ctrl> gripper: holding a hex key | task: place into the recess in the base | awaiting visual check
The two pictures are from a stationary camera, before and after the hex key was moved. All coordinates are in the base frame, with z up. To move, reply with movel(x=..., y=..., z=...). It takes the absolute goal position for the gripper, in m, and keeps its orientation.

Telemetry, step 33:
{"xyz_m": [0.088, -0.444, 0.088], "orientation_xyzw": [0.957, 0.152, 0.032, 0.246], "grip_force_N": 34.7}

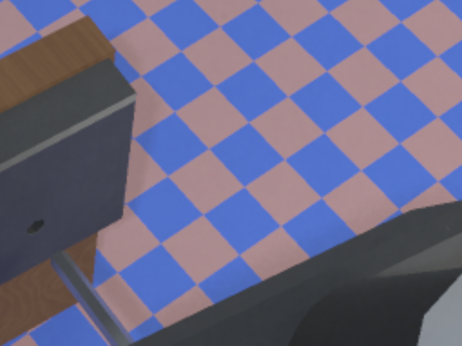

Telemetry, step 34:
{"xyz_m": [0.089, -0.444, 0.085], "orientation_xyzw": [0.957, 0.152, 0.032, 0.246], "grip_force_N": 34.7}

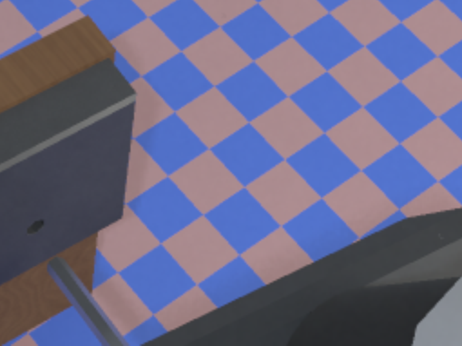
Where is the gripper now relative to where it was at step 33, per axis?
[0.001, 0.000, -0.003]

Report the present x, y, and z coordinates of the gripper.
[0.089, -0.444, 0.085]
